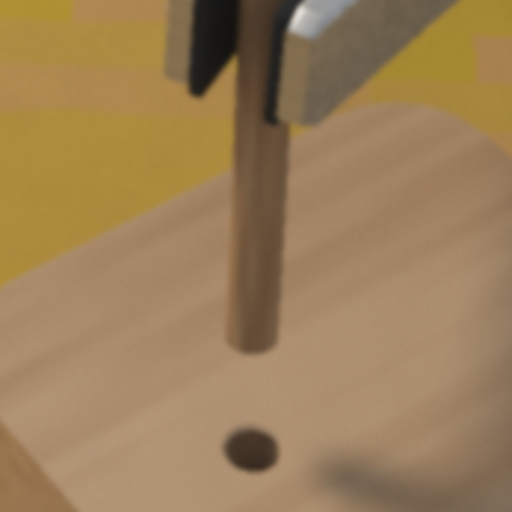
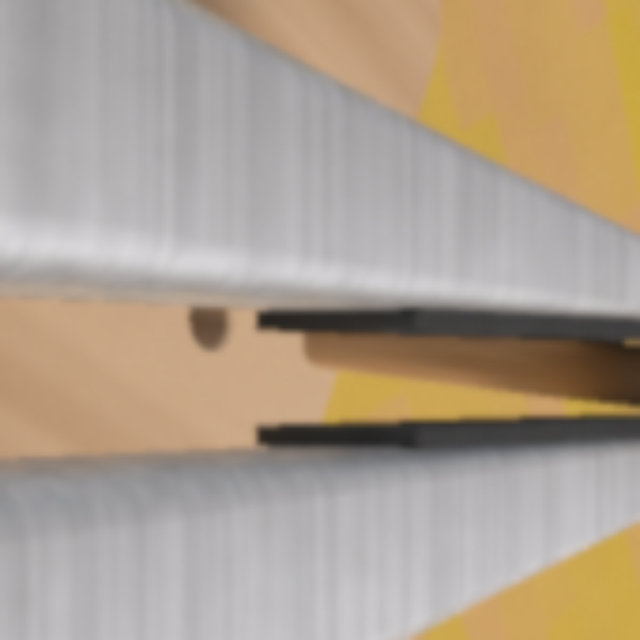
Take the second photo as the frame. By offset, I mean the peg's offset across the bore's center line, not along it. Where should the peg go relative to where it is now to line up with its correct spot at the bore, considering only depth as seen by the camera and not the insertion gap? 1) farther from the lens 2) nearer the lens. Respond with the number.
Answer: 1

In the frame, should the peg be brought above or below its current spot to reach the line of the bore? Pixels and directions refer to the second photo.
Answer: Above

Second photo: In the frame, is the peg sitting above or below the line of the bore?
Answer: Below

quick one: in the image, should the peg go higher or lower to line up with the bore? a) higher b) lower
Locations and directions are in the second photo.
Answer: a

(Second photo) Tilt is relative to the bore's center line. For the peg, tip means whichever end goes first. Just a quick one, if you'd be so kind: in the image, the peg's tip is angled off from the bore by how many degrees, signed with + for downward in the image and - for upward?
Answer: -5°

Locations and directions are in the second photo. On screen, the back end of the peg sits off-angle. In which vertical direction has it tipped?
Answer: Down

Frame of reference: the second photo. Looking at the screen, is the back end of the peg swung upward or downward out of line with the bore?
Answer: downward

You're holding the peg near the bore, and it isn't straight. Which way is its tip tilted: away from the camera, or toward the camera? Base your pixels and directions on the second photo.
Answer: away

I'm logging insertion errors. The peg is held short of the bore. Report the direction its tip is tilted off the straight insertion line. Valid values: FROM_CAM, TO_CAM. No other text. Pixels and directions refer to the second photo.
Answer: FROM_CAM

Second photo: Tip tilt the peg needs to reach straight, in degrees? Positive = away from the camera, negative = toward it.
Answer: -10°
